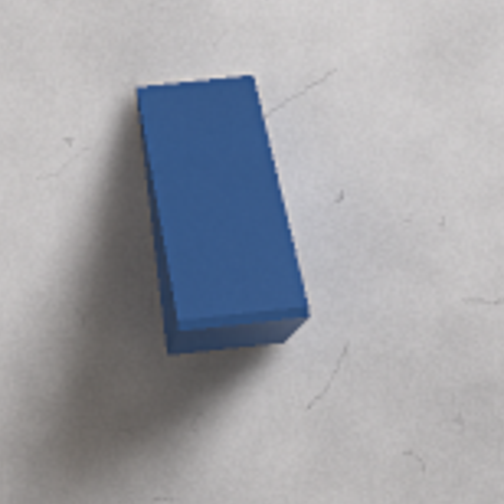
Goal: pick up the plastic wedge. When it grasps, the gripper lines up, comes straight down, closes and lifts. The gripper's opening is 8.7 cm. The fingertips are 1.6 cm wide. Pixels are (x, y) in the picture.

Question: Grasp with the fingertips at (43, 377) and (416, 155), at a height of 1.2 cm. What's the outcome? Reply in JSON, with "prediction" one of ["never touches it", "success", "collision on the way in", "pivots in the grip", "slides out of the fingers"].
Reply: {"prediction": "success"}
